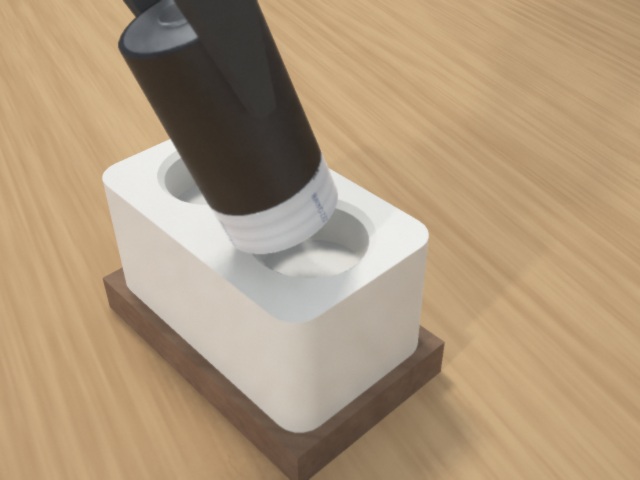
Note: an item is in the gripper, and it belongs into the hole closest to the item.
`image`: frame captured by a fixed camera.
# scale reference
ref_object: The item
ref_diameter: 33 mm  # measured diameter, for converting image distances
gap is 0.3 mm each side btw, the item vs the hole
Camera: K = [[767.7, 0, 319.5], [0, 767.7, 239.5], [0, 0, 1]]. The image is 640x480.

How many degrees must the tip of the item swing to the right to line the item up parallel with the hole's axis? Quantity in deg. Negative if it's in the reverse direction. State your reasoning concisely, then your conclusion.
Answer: Tip at (281, 211)
50 mm back along its center line: (204, 56)
If it were straight, that would be at (272, 40)
The difference has a component of 68.9 px to the left
At about 4.29 px/mm, that's 68.9 / 4.29 = 16.1 mm
Its rear end leans asin(16.1 / 50) = 19° that way, so its tip points to the right
Final answer: -19
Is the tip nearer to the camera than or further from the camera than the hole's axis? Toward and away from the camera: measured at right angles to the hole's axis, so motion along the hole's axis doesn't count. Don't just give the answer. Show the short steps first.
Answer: Tip at (281, 211), hole at (311, 234)
Gap along the axis ≈ 12.0 mm
Pushed straight in, it lands at (283, 244)
Its miss has a component of 9.6 px nearer to the camera
Scale that way ≈ 2.21 px/mm
Offset = 9.6 / 2.21 = 4.3 mm
Final answer: nearer
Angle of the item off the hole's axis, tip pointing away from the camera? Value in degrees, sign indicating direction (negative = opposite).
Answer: +2
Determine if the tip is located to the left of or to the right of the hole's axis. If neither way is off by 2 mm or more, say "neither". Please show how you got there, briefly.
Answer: Tip at (281, 211), hole at (311, 234)
Gap along the axis ≈ 12.0 mm
Pushed straight in, it lands at (283, 244)
Its miss has a component of 28.7 px to the left
Scale that way ≈ 3.48 px/mm
Offset = 28.7 / 3.48 = 8.2 mm
Final answer: left
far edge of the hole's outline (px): (309, 199)
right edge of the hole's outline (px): (369, 232)
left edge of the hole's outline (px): (253, 236)
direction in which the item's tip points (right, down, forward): [0.33, 0.70, 0.63]
